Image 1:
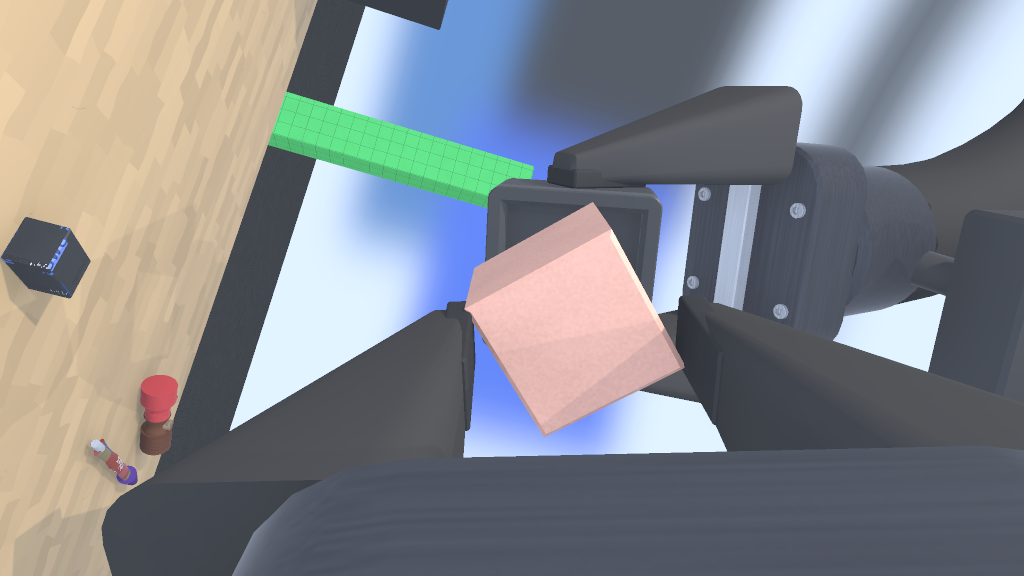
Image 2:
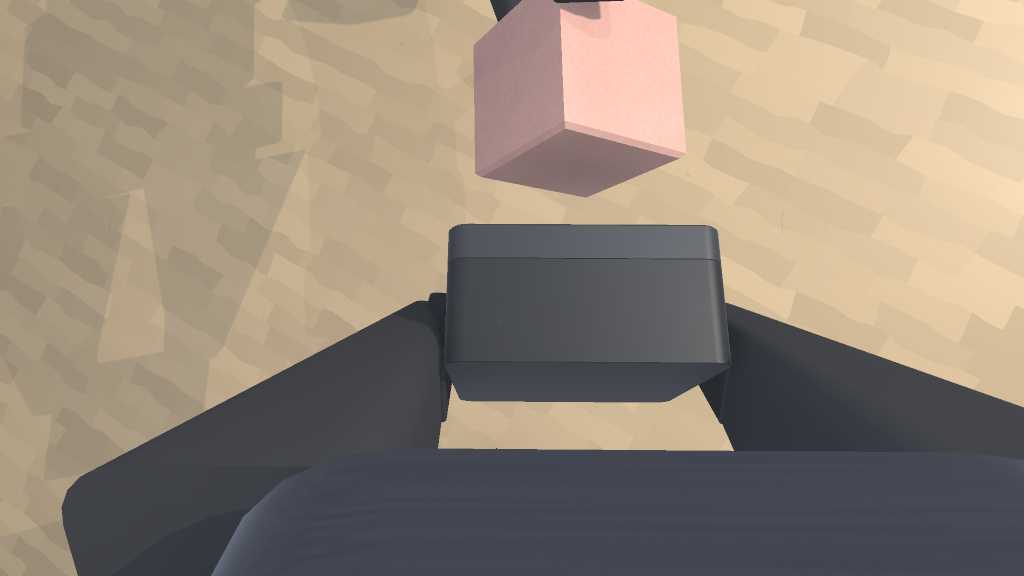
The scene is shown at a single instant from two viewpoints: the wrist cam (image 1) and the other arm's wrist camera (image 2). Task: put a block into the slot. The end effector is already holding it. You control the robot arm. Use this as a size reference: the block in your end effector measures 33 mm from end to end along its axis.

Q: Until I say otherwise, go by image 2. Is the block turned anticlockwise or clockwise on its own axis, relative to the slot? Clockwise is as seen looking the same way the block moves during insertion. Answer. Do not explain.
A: anticlockwise
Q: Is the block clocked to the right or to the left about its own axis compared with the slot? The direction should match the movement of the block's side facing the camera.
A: right
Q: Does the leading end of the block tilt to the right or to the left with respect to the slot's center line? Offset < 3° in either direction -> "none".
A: none
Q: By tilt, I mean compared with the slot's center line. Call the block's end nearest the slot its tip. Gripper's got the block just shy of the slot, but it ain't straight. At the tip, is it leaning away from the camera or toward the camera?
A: Away
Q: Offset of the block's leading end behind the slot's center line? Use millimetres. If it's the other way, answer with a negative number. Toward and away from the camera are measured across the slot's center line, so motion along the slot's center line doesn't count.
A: 0.0
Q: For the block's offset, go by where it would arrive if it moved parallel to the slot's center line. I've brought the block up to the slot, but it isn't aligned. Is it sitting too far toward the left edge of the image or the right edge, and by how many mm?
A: The right edge, 1.9 mm
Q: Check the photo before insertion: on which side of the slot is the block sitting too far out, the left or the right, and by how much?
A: The right, 1.9 mm
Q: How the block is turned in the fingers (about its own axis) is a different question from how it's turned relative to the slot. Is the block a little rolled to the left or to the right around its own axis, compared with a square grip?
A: right
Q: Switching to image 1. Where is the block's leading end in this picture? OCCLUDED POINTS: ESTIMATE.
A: (564, 290)
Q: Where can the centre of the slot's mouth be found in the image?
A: (567, 276)
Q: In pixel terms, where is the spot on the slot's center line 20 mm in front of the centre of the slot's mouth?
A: (563, 295)
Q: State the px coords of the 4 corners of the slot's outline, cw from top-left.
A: (505, 204), (643, 214), (629, 345), (498, 332)
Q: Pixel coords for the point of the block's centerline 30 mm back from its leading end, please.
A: (575, 334)
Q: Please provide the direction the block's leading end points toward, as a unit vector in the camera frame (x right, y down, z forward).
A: [0.03, -0.28, 0.96]
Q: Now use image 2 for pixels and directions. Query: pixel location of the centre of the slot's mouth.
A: (571, 268)
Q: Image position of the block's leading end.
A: (577, 168)
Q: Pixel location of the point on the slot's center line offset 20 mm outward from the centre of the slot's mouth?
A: (568, 180)
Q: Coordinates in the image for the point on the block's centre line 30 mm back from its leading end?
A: (571, 40)
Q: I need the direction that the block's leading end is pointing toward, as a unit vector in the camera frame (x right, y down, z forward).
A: [0.02, 0.98, -0.18]
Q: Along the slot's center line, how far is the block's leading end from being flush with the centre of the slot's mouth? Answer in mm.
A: 22.7 mm
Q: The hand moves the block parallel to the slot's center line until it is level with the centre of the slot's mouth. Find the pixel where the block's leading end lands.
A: (580, 268)
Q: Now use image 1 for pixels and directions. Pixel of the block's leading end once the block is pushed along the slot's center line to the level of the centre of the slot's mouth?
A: (569, 269)
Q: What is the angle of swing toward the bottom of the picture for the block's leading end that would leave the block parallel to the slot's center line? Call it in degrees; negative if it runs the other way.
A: 2
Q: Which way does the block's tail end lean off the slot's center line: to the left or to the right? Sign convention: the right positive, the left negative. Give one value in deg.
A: 7
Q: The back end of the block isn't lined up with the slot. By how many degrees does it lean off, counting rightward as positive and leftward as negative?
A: +7°
